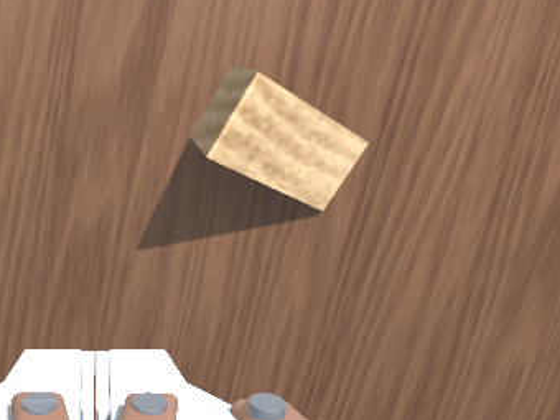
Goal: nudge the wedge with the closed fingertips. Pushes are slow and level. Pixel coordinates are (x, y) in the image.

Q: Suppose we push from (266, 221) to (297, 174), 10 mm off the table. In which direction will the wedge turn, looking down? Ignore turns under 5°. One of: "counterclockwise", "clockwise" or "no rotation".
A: counterclockwise
